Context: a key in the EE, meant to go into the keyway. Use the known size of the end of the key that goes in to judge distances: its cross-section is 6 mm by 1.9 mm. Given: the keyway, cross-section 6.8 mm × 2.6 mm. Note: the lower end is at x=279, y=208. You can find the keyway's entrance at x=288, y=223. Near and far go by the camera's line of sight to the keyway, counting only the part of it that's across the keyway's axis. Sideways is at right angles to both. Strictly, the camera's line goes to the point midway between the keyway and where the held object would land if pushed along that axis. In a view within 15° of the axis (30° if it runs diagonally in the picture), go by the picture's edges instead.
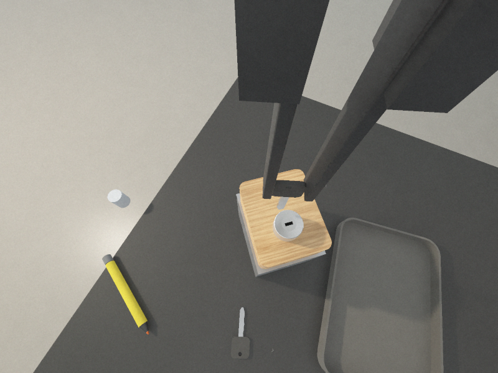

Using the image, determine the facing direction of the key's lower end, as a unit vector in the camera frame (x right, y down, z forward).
[-0.02, 0.38, 0.92]
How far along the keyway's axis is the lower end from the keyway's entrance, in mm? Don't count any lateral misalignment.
Hard to tell from this far: probably 5 to 25 mm. A closer look would settle it.
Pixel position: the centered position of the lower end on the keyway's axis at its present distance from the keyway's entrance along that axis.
x=290, y=221
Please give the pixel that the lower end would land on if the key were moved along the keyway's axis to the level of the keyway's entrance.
x=278, y=211
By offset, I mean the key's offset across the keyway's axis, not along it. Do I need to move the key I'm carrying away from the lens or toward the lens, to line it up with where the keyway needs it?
I need to move it toward the lens.
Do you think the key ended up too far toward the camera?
No
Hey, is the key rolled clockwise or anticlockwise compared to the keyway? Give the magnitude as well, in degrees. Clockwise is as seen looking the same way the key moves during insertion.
Unclear from this view: probably between 26 degrees clockwise and 7 degrees anticlockwise. I'd look again from closer, or from another side.
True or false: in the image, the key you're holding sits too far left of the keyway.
True
